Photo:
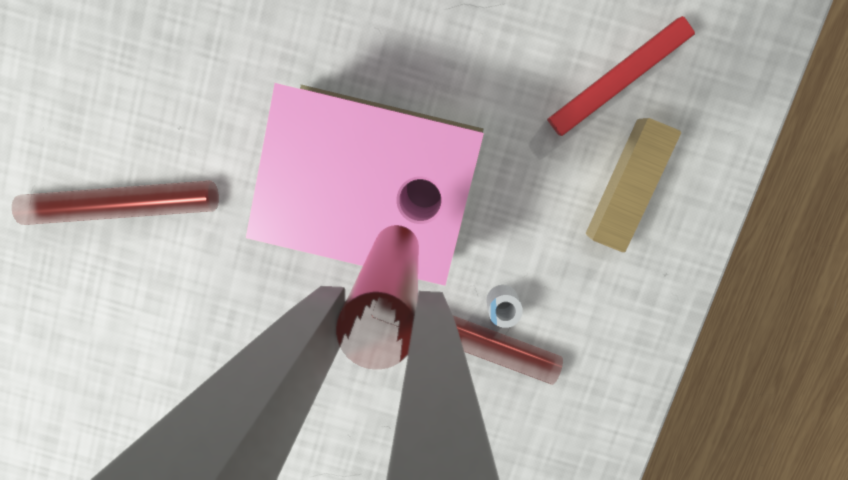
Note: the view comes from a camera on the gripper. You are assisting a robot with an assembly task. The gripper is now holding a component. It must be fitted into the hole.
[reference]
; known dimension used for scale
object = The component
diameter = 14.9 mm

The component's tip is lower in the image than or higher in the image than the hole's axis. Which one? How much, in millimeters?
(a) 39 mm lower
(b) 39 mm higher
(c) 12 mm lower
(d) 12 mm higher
c

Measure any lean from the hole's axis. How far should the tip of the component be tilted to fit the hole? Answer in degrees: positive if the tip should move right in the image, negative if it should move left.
+3°

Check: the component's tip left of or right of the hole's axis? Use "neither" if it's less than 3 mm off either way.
left

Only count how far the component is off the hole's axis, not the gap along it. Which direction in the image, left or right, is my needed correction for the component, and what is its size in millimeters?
Right, 6 mm

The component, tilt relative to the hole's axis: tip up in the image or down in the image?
down
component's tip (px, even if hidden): (396, 246)
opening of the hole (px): (420, 200)
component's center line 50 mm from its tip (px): (389, 278)
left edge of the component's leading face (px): (376, 246)
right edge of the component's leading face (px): (416, 246)
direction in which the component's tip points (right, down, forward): [-0.01, -0.15, 0.99]
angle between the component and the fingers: 3 deg
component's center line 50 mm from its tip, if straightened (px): (380, 283)
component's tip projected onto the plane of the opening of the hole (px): (404, 229)
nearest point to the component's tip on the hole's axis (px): (415, 212)
